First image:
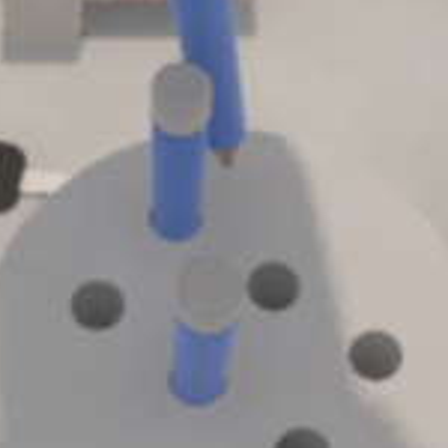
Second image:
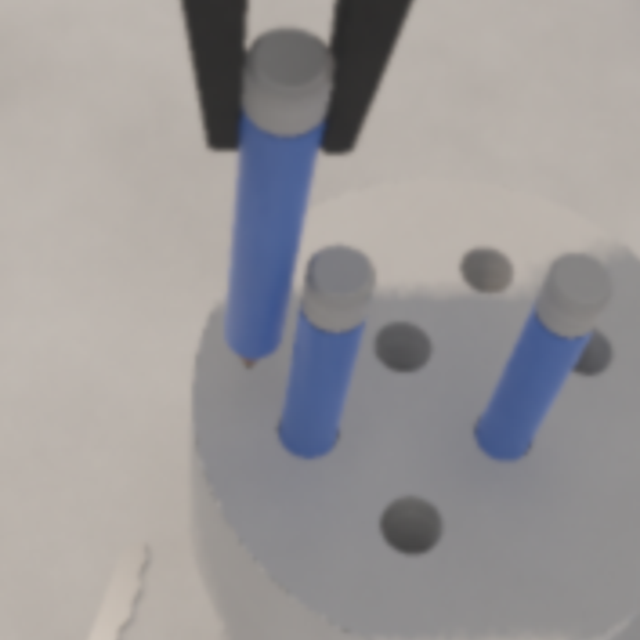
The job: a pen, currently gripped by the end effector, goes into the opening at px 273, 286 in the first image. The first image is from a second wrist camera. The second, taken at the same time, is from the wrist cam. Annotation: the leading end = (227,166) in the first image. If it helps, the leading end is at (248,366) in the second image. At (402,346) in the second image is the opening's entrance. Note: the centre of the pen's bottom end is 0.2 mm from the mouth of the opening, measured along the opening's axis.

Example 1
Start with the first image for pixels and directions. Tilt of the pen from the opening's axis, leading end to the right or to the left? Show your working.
Leading end at (227,166)
50 mm back along its center line: (205,30)
If it were straight, that would be at (245,24)
The difference has a component of 37.8 px to the left
At about 5.99 px/mm, that's 37.8 / 5.99 = 6.3 mm
Its rear end leans asin(6.3 / 50) = 7° that way, so its leading end points to the right
Answer: Right
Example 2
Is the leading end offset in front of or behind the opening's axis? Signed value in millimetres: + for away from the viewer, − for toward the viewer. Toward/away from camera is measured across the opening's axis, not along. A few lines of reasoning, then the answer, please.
The first image: leading end at (227,166), opening at (273,286)
The second image: leading end at (248,366), opening at (402,346)
Let g be the gap along the axis, d the offset away from the first image's camera, and s the offset to the right in the first image
s ≈ -13.8 mm
In the first image it looks 21.5 mm out along the axis: 0.38 g + 0.92 d + 0.08 s = 21.5
In the second image it looks -11.3 mm out along the axis: 0.52 g + 0.02 d + 0.86 s = -11.3
Solving: g = 0.1 mm, d = 24.5 mm
Answer: 24.5
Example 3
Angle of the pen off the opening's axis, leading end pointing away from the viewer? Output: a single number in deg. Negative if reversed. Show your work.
Leading end at (227,166)
50 mm back along its center line: (205,30)
If it were straight, that would be at (245,24)
The difference has a component of 11.4 px toward the viewer
At about 4.87 px/mm, that's 11.4 / 4.87 = 2.3 mm
Its rear end leans asin(2.3 / 50) = 3° that way, so its leading end points away from the viewer
Answer: 3
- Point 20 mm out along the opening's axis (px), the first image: (285,245)
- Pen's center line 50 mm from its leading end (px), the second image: (266,237)
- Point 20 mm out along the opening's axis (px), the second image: (421,287)
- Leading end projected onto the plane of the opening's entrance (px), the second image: (248,367)
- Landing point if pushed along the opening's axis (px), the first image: (227,166)
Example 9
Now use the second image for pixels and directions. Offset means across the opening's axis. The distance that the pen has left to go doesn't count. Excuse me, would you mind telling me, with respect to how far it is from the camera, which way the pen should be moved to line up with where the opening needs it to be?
Farther from the camera
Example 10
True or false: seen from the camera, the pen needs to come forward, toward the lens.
False
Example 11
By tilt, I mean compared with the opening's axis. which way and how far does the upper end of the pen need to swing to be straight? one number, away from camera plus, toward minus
+8°
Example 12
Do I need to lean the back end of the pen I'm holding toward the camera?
No.
